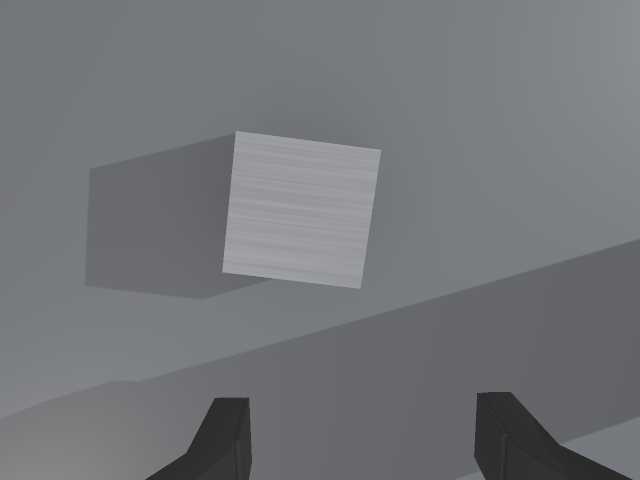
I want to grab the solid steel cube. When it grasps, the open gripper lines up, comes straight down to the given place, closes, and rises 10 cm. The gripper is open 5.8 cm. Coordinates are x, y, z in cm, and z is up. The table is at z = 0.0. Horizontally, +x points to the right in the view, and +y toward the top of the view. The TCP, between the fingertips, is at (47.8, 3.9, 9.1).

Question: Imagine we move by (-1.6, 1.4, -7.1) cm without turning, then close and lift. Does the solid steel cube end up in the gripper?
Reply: No
